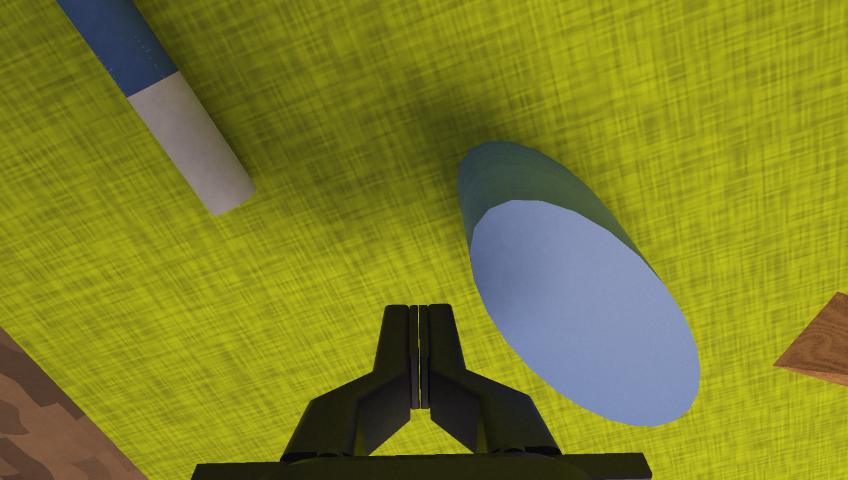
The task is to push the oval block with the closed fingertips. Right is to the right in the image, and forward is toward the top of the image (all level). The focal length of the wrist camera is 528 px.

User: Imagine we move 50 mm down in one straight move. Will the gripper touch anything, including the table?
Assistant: Yes.
